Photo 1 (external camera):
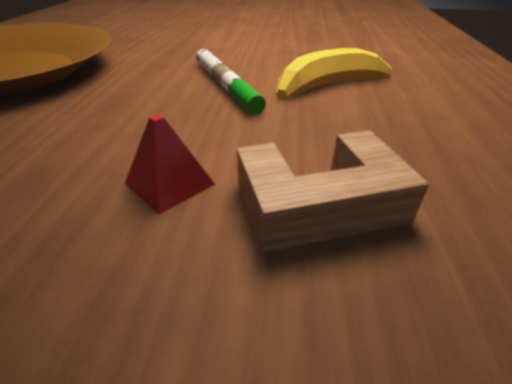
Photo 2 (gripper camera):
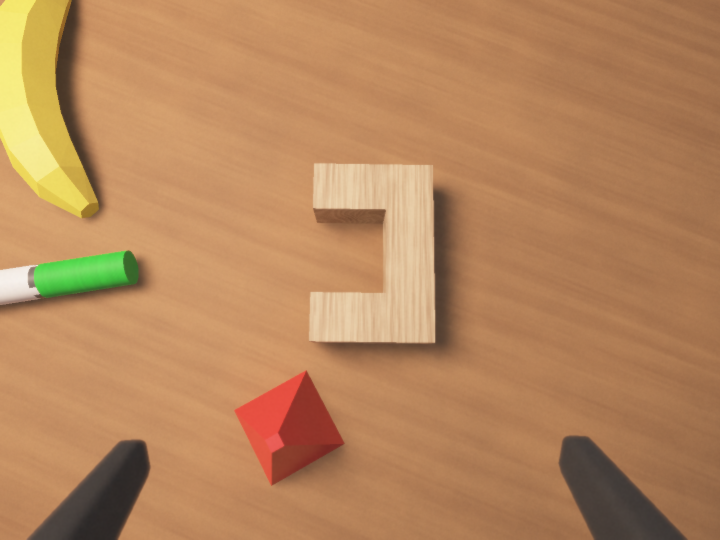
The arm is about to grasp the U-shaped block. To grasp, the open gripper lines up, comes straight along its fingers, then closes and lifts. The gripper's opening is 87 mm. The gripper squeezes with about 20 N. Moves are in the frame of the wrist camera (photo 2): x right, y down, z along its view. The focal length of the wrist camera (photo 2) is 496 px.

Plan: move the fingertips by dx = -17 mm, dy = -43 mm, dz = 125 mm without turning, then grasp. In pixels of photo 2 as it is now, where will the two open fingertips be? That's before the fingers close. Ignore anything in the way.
[227, 260] and [415, 259]

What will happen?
A finger hits the U-shaped block on the way in.

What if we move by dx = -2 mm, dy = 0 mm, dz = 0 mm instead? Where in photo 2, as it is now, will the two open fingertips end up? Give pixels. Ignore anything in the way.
[141, 455] and [553, 451]

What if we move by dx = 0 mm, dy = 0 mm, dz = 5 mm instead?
[158, 446] and [550, 443]

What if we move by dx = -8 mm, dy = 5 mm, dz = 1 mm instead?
[114, 474] and [520, 470]
